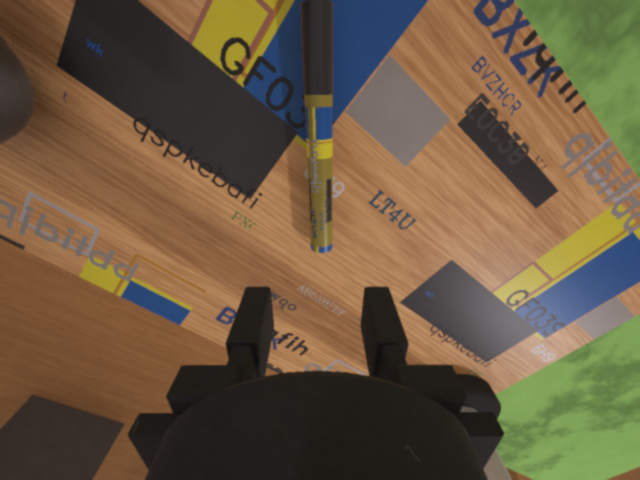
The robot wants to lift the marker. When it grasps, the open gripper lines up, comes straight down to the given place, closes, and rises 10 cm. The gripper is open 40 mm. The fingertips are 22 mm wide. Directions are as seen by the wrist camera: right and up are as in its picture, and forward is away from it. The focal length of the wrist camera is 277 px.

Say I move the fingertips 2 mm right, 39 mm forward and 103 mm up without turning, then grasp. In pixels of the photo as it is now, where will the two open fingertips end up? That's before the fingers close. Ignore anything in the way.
(286, 116) and (354, 116)

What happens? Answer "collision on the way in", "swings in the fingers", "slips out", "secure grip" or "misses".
secure grip

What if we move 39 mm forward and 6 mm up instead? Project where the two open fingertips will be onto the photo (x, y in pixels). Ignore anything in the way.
(284, 282) and (351, 282)

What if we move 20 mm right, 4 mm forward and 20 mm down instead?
(318, 348) and (404, 348)
